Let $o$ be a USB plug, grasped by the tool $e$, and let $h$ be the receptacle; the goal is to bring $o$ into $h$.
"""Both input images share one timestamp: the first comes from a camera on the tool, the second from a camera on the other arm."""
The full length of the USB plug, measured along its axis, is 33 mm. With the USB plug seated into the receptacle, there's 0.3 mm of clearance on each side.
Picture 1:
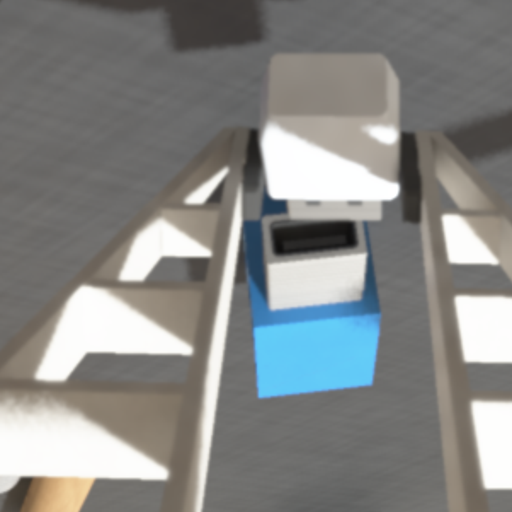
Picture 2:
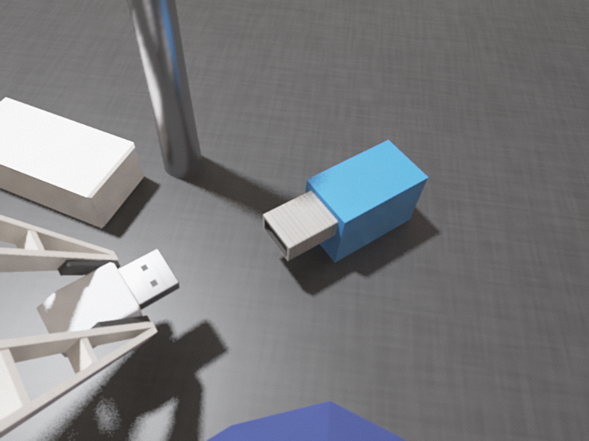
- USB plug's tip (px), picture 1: [335, 204]
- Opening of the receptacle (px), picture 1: [314, 235]
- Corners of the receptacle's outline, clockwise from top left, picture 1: [271, 224], [352, 215], [356, 246], [275, 254]
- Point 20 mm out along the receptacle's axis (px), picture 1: [315, 178]
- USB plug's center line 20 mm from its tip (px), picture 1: [331, 135]
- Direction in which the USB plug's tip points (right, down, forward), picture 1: [0.04, 0.54, 0.84]
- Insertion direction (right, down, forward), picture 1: [-0.01, 0.56, 0.83]
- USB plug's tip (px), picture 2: [168, 268]
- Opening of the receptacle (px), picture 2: [275, 237]
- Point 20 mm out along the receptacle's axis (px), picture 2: [220, 266]
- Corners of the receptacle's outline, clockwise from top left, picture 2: [265, 219], [286, 247], [285, 256], [265, 228]
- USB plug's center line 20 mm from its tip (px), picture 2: [99, 306]
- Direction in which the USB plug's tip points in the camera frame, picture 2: [0.80, -0.45, 0.39]
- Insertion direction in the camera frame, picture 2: [0.83, -0.43, 0.36]
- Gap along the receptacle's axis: 34.8 mm
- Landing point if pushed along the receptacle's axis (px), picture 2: [274, 215]
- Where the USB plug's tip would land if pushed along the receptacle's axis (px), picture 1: [330, 302]
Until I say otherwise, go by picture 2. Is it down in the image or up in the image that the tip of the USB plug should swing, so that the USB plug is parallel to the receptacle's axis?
Down
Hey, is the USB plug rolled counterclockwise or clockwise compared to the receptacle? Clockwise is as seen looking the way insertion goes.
Clockwise
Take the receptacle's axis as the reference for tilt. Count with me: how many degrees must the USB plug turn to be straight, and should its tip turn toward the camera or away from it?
2 degrees, toward the camera.
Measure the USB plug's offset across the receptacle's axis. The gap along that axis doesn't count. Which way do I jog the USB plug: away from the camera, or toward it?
away
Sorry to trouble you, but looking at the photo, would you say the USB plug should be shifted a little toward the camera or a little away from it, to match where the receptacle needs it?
away
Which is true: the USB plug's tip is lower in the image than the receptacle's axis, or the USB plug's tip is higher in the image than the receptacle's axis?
Higher
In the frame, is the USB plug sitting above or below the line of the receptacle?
Above
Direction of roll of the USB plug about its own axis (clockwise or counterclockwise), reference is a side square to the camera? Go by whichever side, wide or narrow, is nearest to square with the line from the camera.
Counterclockwise
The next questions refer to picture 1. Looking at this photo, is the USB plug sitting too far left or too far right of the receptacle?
It's sitting too far right.
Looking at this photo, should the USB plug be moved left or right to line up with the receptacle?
It should be moved left.
